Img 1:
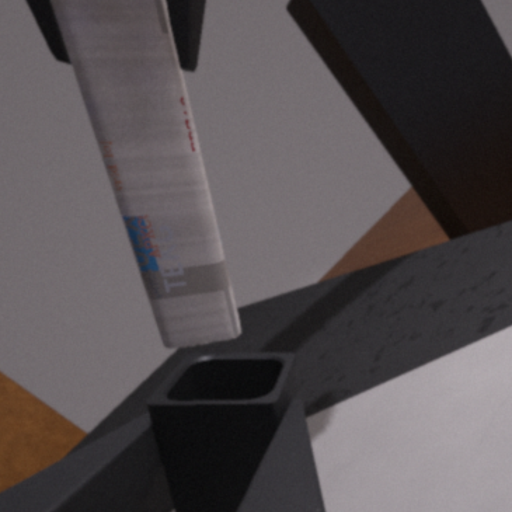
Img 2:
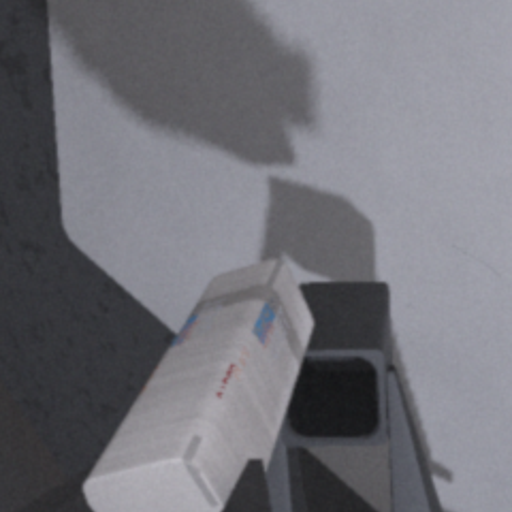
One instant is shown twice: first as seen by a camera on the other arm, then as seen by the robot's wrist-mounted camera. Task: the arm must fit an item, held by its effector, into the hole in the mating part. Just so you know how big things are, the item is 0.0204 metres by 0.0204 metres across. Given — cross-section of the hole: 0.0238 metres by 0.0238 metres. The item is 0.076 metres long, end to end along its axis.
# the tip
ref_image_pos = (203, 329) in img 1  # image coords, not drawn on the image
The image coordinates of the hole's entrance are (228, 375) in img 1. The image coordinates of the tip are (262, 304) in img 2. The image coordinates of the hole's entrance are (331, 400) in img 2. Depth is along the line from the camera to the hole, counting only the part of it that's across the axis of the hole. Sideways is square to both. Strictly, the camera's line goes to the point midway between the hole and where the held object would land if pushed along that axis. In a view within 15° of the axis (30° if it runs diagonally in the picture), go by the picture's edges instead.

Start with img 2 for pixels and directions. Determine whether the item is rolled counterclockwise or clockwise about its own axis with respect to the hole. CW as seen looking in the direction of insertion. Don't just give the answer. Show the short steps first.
Across its tip, its midline runs from (244, 266) to (280, 340)
Matched to the hole, that would run from (256, 264) to (268, 341)
So it's rolled about 17° counterclockwise
Answer: Counterclockwise
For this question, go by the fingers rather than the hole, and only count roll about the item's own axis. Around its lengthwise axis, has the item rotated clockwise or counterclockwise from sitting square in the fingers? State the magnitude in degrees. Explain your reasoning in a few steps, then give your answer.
Across its tip, its midline runs from (244, 266) to (280, 340)
Square in the fingers, that would run from (256, 264) to (268, 341)
So it's rolled about 17° counterclockwise
Answer: Counterclockwise, 17°
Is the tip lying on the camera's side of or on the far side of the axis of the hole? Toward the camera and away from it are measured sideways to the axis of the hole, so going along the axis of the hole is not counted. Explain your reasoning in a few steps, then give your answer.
Img 2: tip at (262, 304), hole at (331, 400)
Img 1: tip at (203, 329), hole at (228, 375)
Let g be the gap along the axis, d the offset away from img 2's camera, and s the offset to the right in img 2
s ≈ -23.1 mm
In img 2 it looks -19.2 mm out along the axis: 0.49 g + 0.87 d + 0.1 s = -19.2
In img 1 it looks 14.2 mm out along the axis: 0.91 g - 0.32 d - 0.26 s = 14.2
Solving: g = 1.8 mm, d = -20.4 mm
Answer: Camera's side
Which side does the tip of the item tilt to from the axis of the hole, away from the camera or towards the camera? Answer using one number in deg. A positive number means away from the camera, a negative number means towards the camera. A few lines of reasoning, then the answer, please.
Tip at (262, 304)
50 mm back along its center line: (207, 423)
If it were straight, that would be at (215, 404)
The difference has a component of 21.2 px away from the camera
At about 4.54 px/mm, that's 21.2 / 4.54 = 4.7 mm
Its tail end leans asin(4.7 / 50) = 5° that way, so its tip points towards the camera
Answer: -5
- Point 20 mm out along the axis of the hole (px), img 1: (214, 296)
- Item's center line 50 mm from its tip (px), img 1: (150, 137)
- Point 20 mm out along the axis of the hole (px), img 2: (323, 439)
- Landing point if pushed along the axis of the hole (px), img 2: (264, 301)
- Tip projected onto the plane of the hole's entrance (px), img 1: (204, 335)
